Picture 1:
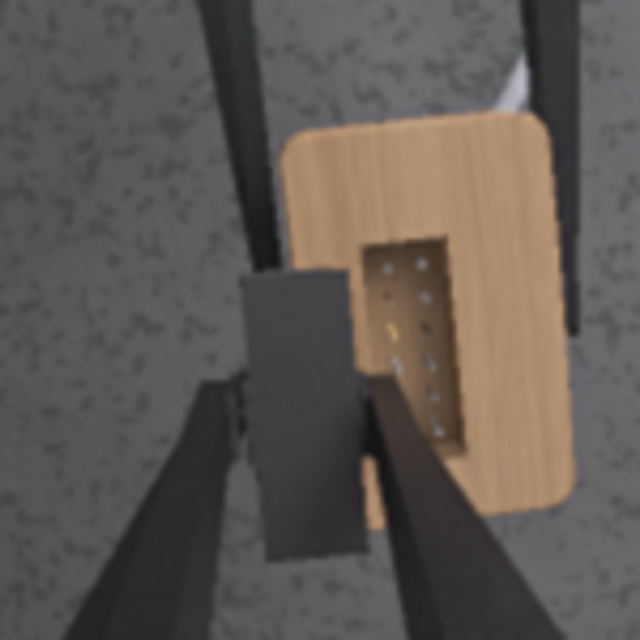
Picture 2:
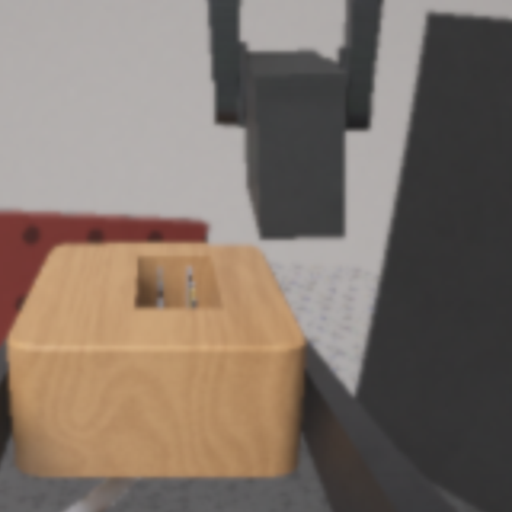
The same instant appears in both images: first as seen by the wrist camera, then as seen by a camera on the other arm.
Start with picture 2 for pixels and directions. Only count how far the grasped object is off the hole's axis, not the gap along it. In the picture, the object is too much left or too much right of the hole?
Too much right

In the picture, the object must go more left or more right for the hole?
More left

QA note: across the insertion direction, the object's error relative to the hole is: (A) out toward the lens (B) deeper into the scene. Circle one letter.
B

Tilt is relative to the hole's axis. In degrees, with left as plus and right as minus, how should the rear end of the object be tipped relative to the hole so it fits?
-2.7°

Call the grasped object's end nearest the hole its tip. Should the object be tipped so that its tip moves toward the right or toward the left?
Its tip should move toward the left.

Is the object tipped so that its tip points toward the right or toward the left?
Its tip points toward the right.

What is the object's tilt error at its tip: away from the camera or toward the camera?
The tip is off by 5.2° away from the camera.
